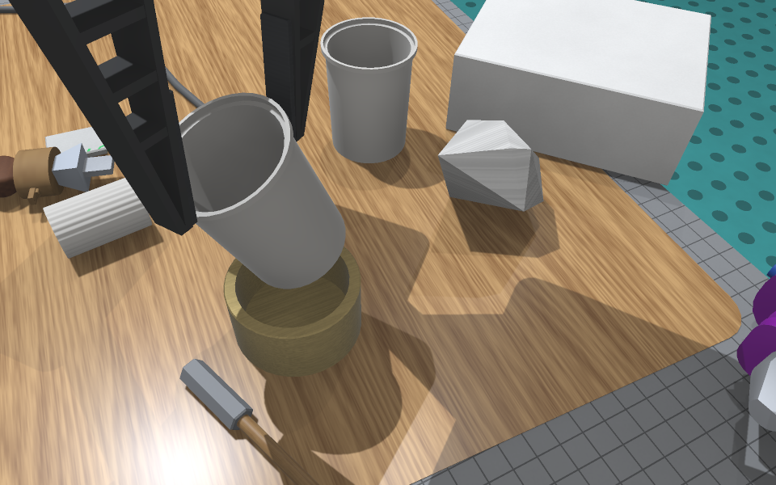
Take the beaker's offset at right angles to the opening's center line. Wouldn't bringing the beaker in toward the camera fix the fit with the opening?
Yes
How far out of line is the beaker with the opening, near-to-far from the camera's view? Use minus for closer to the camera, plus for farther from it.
+8.7 mm
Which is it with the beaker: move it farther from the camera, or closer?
Move it closer to the camera, 8.7 mm.
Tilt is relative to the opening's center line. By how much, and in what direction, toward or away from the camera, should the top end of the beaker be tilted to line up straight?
9° away from the camera
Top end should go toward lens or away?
away
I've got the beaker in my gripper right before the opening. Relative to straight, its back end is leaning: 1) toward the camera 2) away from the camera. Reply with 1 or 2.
1
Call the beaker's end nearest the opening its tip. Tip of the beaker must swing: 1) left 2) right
1
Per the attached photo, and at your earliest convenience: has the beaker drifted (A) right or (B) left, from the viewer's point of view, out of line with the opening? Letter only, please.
A
